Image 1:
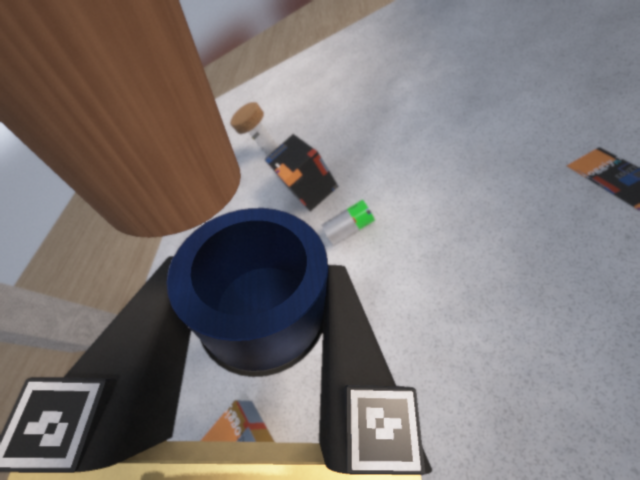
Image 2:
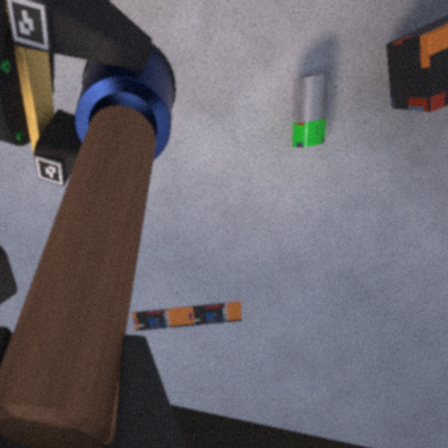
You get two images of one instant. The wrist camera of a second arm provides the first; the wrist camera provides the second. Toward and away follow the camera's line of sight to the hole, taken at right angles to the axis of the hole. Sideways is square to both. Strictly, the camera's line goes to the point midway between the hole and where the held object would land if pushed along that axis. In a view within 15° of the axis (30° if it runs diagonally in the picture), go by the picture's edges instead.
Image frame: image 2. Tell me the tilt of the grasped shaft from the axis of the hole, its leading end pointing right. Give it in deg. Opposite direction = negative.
+2.9
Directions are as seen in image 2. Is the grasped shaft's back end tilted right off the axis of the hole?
no
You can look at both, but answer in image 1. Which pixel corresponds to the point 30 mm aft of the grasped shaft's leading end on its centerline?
[75, 31]
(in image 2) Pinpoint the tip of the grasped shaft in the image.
[122, 139]
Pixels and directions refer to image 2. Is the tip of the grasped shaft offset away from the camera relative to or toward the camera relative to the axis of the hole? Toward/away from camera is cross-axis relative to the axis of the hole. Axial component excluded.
toward
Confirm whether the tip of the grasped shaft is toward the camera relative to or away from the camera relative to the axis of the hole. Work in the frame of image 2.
toward
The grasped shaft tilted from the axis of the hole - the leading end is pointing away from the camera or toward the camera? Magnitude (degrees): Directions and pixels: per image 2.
away, 4.5°
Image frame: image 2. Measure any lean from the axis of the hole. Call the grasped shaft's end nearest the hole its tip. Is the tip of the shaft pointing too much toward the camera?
No
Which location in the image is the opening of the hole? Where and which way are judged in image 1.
[250, 261]
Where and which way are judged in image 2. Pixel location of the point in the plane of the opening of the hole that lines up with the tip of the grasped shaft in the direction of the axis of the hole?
[127, 104]
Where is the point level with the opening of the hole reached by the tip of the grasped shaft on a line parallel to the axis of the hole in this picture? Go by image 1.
[211, 256]
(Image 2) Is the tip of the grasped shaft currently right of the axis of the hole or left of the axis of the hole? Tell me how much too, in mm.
right, 0.5 mm
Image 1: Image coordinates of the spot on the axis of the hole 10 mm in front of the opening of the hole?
[244, 241]
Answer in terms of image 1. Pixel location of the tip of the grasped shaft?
[179, 191]
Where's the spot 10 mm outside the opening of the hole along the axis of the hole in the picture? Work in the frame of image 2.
[120, 141]
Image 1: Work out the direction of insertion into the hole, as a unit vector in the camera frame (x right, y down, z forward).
[-0.05, 0.61, 0.79]
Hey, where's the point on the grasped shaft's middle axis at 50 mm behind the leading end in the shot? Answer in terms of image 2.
[101, 218]
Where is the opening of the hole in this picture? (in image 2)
[122, 128]
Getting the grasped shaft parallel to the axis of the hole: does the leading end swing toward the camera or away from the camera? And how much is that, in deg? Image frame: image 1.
0.0°
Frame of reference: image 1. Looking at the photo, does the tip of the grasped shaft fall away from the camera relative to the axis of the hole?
yes
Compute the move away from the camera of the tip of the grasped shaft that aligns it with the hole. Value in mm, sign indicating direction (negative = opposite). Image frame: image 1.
-7.1
